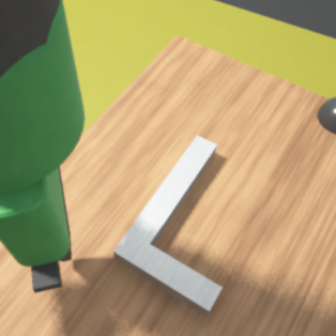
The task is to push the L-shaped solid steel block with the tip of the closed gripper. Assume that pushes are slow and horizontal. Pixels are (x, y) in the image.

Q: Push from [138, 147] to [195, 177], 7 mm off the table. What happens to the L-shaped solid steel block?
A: It slides, and turns clockwise by about 15° (seen from above).
